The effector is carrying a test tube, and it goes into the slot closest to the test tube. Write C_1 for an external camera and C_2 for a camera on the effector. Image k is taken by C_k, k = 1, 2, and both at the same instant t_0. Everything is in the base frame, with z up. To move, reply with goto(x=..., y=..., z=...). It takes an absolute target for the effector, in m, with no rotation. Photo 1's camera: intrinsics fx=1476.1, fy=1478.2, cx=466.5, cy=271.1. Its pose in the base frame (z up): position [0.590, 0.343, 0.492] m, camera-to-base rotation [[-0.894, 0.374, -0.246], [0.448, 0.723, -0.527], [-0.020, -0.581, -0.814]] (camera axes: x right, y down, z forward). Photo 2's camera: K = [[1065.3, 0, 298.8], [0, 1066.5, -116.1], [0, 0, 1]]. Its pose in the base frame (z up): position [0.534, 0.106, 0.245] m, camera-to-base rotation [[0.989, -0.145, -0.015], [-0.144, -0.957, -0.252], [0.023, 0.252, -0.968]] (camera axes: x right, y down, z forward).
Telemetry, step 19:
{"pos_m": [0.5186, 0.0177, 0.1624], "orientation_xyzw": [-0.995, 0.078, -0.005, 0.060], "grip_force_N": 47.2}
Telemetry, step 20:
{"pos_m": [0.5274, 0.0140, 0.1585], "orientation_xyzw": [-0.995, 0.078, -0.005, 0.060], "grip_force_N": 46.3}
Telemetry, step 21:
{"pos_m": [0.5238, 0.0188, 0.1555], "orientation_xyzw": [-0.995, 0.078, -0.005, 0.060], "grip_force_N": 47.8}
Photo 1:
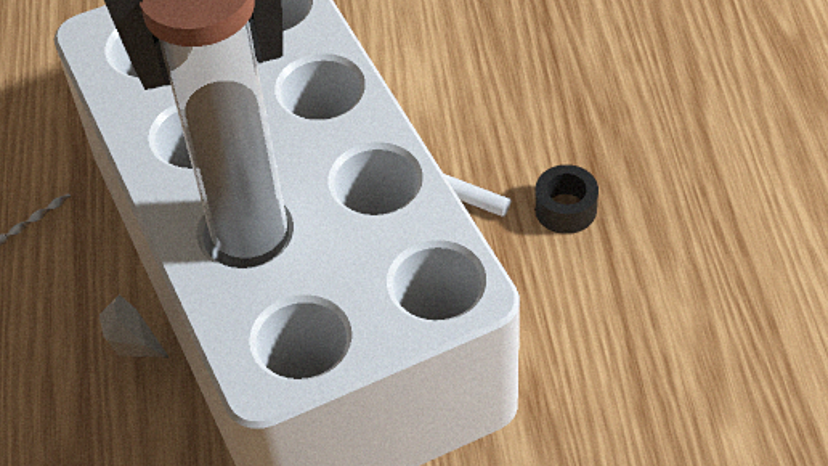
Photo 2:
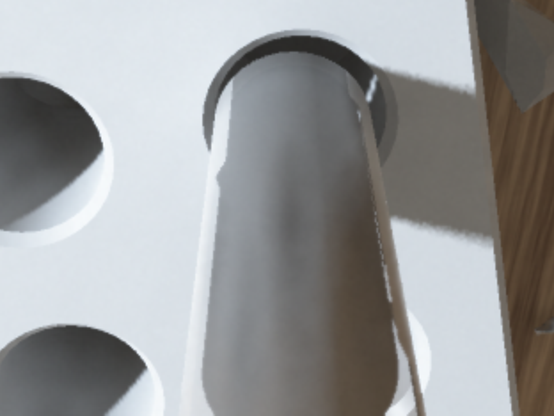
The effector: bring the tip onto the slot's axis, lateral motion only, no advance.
goto(x=0.5252, y=0.0187, z=0.1555)
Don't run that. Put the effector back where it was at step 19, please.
goto(x=0.5186, y=0.0177, z=0.1624)
